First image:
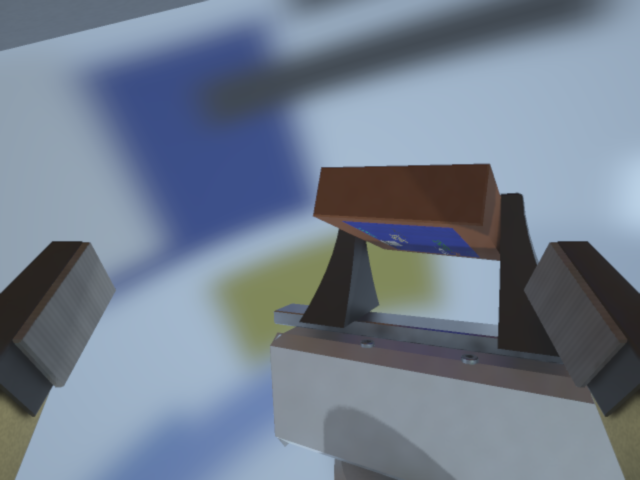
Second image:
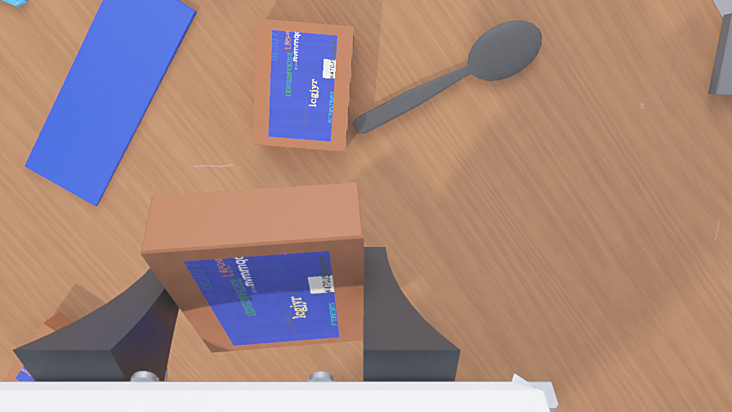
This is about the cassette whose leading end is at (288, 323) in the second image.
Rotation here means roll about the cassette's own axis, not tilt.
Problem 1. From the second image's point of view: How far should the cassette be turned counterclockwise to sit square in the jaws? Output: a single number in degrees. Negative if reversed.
-5
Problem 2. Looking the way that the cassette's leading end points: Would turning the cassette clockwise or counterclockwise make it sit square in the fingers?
Clockwise
